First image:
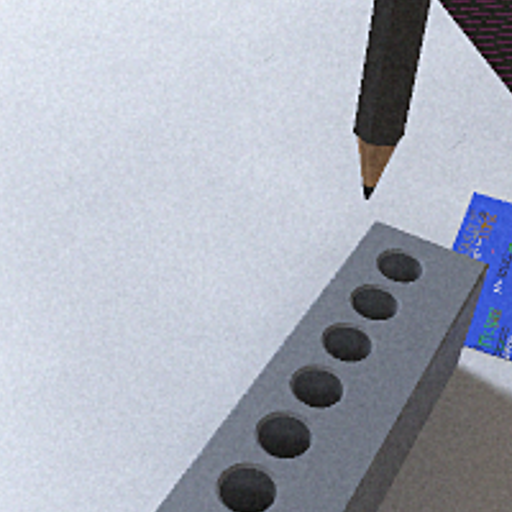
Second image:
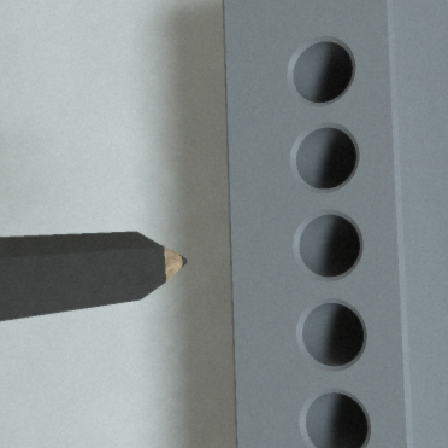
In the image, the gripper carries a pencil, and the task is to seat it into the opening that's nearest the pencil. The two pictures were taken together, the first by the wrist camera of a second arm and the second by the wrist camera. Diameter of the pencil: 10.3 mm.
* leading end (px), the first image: (366, 198)
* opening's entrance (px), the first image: (318, 385)
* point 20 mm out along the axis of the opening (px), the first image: (327, 330)
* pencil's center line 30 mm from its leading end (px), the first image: (391, 62)
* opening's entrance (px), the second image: (327, 245)
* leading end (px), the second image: (184, 261)
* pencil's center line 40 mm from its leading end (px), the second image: (42, 274)
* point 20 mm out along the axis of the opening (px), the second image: (287, 240)
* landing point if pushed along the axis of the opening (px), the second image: (318, 271)
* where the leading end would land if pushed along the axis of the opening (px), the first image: (335, 375)
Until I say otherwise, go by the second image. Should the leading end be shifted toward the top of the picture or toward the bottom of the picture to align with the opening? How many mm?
up, 6 mm
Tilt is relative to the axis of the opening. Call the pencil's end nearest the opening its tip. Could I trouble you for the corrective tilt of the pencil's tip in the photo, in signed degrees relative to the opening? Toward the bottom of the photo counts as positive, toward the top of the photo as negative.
+5°
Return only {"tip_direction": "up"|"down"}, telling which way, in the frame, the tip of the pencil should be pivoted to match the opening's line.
{"tip_direction": "down"}
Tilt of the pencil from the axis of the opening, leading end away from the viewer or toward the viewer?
away
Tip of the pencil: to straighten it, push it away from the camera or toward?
Toward
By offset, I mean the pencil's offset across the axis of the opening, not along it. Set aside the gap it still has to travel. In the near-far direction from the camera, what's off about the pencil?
It's too far from the camera.
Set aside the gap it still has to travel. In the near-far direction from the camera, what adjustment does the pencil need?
Move it nearer the camera.
